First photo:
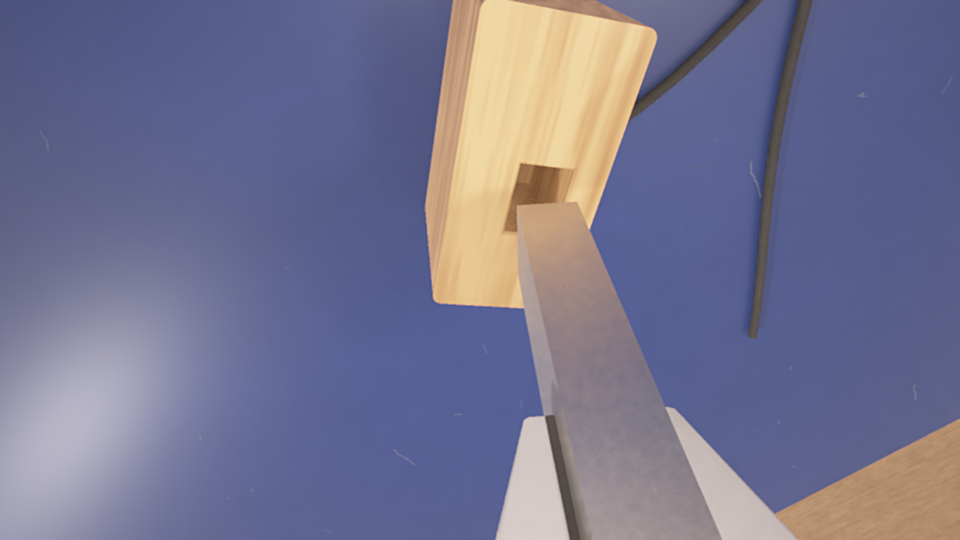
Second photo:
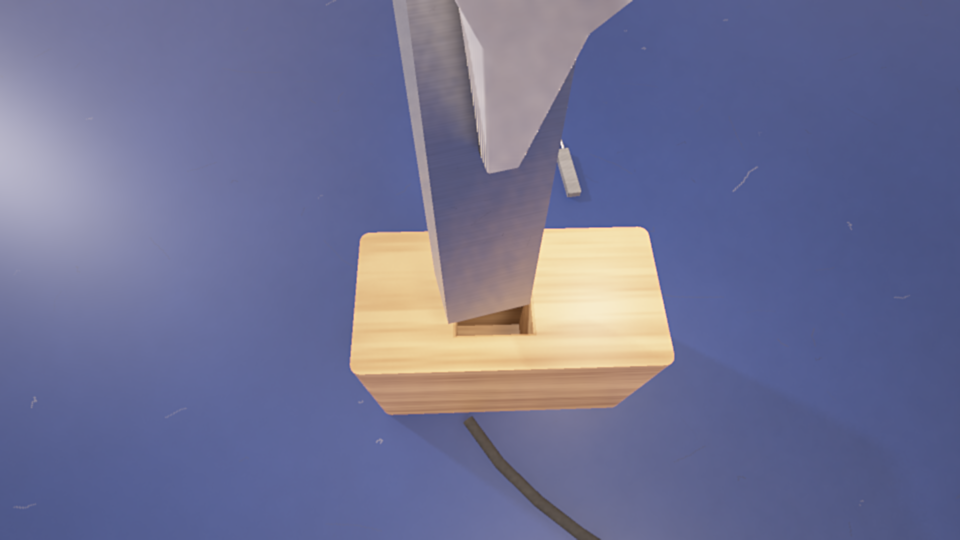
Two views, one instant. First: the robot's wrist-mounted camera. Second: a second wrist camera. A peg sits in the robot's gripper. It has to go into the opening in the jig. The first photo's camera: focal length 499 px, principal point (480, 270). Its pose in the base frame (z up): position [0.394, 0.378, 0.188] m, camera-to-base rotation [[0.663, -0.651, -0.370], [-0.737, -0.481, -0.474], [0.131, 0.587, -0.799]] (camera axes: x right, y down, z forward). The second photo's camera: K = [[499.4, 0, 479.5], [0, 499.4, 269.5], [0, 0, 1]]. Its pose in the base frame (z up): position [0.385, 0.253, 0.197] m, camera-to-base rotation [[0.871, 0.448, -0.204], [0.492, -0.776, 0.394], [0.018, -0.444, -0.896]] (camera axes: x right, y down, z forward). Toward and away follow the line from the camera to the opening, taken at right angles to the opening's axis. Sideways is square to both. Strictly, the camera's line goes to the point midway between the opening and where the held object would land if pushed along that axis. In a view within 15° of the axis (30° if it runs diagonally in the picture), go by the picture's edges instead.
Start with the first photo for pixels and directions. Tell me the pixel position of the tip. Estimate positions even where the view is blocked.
(545, 237)
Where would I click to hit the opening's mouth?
(538, 202)
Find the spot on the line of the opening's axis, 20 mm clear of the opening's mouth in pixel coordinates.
(555, 238)
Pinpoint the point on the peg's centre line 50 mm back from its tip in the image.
(584, 373)
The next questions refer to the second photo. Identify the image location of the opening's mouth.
(493, 308)
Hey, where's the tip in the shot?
(481, 289)
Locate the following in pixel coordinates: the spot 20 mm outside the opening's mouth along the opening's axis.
(496, 278)
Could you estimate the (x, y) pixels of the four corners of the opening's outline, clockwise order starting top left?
(454, 283), (529, 281), (534, 333), (455, 335)
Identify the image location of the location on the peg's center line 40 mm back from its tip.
(481, 194)
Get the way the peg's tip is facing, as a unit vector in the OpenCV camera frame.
[0.00, 0.51, 0.86]
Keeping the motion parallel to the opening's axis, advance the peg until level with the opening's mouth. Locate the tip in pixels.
(480, 307)
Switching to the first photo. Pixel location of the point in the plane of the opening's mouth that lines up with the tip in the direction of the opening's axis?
(535, 213)
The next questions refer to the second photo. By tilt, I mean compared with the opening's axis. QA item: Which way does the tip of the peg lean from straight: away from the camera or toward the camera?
The tip leans 4° toward the camera.
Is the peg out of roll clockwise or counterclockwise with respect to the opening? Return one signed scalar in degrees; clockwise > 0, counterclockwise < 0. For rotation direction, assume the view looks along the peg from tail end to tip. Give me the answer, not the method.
-13
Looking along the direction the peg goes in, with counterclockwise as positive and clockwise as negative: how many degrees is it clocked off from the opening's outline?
13°
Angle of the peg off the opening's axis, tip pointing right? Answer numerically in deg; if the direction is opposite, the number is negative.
+1
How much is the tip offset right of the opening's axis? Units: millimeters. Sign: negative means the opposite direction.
-3.8
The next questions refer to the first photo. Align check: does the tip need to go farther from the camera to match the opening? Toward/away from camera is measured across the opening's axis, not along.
No
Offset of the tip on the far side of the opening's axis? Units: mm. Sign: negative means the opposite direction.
+3.1
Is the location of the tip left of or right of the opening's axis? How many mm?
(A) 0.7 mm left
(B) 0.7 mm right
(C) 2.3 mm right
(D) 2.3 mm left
D
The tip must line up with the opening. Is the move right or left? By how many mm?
Right, 2.3 mm
